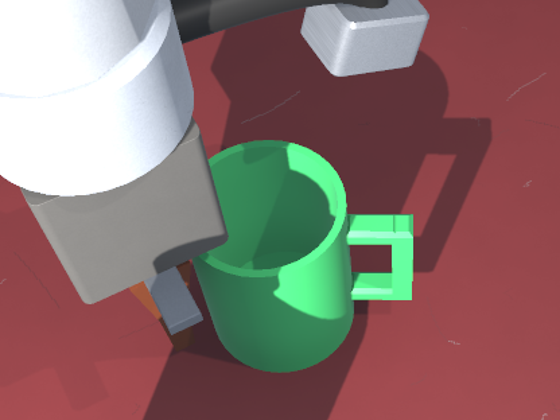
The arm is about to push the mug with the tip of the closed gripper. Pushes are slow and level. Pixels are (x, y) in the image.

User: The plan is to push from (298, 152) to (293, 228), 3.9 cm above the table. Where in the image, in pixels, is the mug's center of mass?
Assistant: (289, 268)

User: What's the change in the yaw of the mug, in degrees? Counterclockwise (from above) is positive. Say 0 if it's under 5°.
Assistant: 0
